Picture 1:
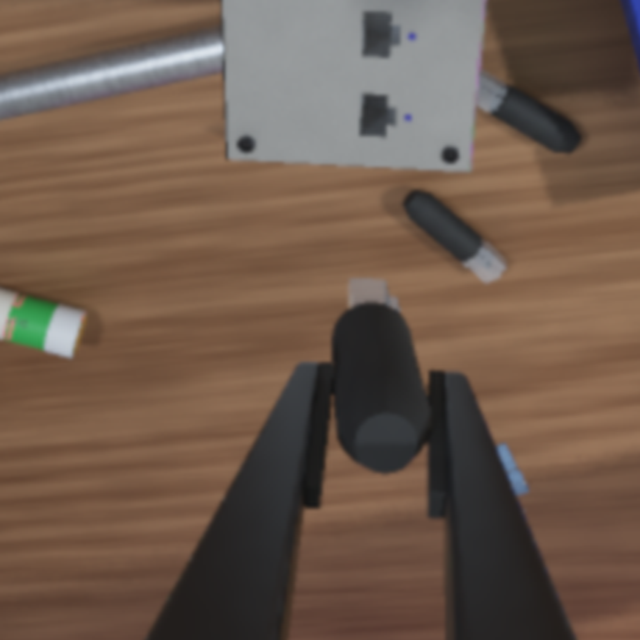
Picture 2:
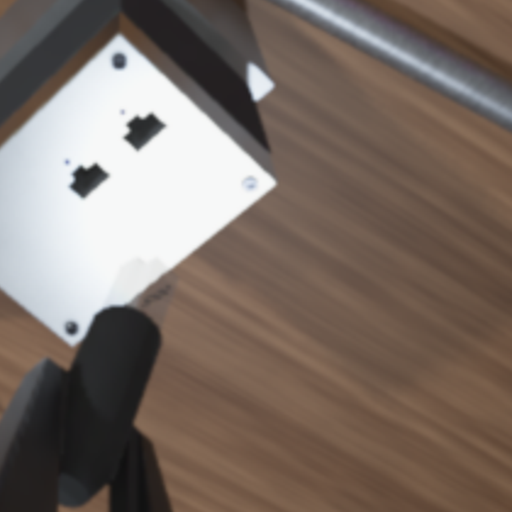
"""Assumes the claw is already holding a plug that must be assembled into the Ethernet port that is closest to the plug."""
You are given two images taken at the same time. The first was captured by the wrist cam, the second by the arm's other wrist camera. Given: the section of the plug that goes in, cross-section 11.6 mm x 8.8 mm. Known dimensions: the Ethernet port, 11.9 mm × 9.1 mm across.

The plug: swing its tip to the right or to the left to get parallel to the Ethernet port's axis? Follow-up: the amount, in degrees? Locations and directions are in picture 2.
16.5° left
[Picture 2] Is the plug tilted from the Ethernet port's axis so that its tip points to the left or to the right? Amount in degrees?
16.5° right
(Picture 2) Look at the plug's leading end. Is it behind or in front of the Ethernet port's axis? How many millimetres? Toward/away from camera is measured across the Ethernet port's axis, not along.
2.2 mm in front
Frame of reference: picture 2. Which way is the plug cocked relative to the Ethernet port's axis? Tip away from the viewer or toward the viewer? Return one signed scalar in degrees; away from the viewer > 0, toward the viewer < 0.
-8.2
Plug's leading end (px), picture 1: [366, 308]
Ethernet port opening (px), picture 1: [373, 115]
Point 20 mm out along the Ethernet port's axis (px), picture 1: [369, 156]
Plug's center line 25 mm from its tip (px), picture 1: [374, 364]
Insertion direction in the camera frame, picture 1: [0.08, -0.44, 0.90]
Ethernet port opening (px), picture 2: [144, 131]
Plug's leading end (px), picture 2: [147, 278]
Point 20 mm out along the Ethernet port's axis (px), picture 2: [145, 165]
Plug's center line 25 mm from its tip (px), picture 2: [111, 369]
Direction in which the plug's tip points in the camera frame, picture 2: [0.35, -0.55, 0.76]
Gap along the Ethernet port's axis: 73.8 mm
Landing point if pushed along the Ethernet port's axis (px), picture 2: [142, 124]
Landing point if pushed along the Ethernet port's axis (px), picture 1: [381, 120]
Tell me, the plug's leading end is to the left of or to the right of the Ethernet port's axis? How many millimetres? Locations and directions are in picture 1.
2.0 mm right
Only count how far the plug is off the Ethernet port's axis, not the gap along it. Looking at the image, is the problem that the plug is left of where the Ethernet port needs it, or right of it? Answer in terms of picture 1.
It's right of it.
